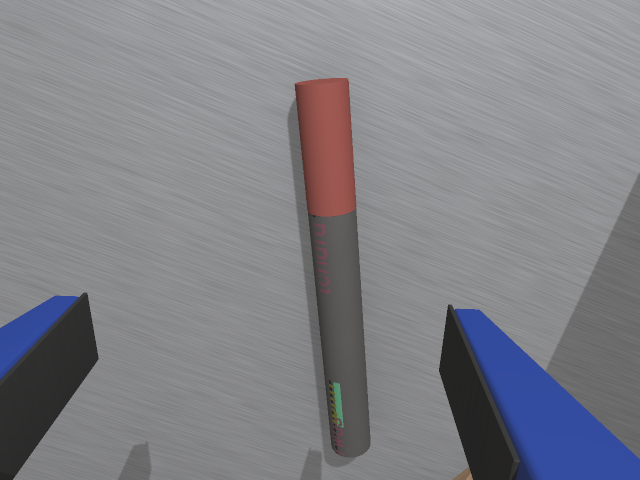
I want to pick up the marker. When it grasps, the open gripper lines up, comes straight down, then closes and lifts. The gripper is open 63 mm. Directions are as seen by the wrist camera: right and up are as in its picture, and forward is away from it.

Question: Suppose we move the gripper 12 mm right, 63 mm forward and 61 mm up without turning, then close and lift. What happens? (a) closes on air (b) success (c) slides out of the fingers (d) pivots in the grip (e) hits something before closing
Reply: b

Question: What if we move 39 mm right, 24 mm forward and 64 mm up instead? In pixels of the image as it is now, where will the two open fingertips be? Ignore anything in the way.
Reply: (312, 28) and (590, 35)

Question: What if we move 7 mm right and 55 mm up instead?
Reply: (134, 21) and (484, 30)

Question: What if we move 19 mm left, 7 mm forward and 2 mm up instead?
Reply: (12, 310) and (336, 321)
